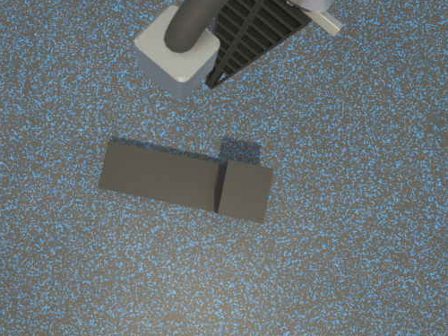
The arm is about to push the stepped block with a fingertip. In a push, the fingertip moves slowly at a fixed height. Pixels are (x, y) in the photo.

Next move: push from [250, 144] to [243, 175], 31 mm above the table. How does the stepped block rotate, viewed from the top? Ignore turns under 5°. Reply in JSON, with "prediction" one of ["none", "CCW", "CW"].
{"prediction": "CW"}

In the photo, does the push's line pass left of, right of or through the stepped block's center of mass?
Right of it

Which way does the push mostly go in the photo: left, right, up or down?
down
